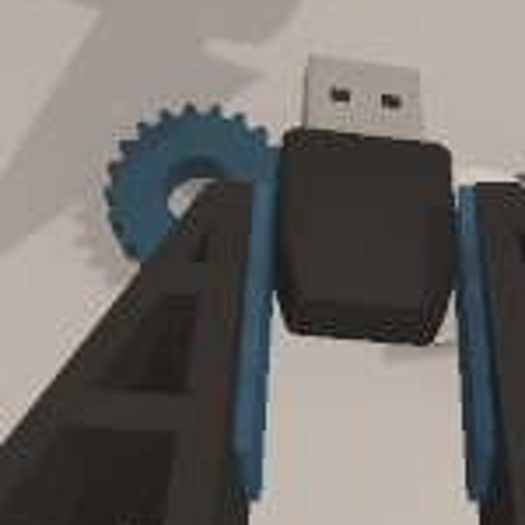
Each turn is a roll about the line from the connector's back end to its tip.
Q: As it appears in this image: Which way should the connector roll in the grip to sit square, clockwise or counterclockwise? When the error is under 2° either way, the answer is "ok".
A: Counterclockwise

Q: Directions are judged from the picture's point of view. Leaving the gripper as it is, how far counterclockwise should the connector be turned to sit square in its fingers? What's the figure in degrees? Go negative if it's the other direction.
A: 11.3

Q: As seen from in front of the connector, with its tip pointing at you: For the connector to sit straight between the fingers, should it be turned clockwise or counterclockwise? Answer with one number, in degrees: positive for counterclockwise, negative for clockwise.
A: -11.3
